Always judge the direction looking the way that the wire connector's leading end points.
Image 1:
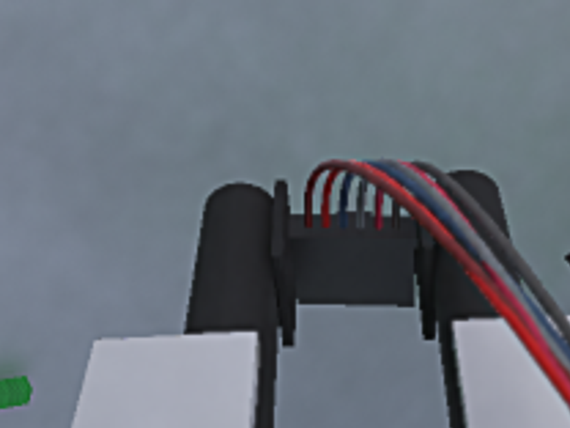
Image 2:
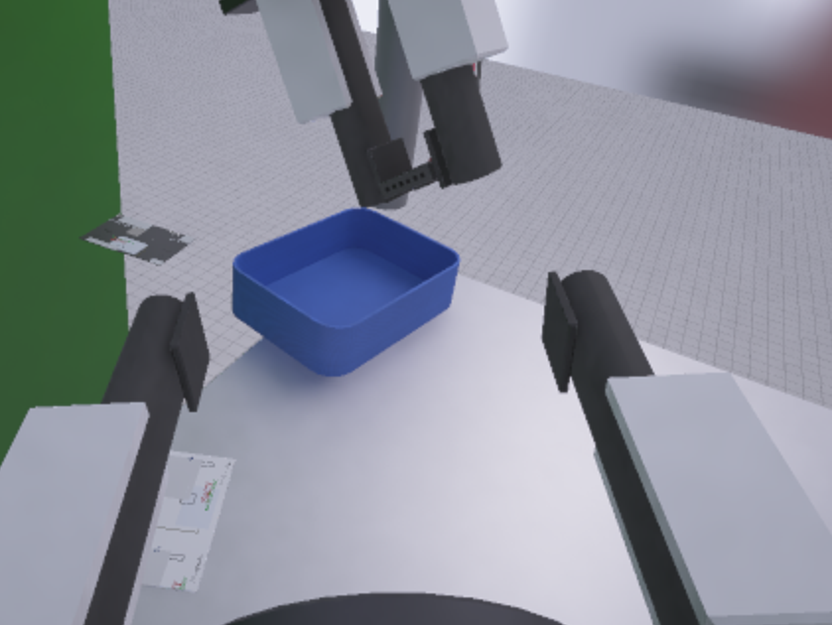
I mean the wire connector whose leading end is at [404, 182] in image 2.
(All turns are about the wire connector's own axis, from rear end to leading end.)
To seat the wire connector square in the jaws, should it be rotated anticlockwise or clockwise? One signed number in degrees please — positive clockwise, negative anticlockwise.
-6
